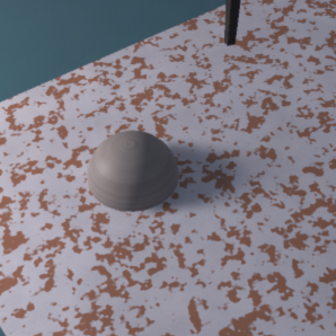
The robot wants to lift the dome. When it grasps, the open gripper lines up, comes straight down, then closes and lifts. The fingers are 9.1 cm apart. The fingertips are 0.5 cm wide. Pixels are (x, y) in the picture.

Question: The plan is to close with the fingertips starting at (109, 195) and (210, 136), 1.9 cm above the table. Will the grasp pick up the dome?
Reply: No
